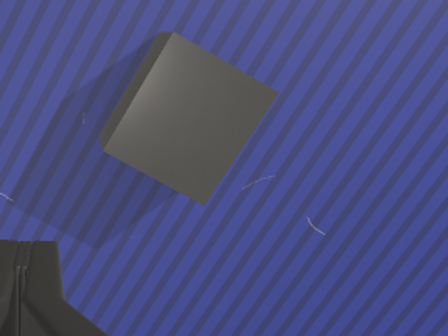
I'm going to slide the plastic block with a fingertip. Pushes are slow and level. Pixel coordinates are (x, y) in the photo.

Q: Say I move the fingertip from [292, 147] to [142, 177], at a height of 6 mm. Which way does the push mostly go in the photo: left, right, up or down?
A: left

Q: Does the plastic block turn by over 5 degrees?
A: Yes.
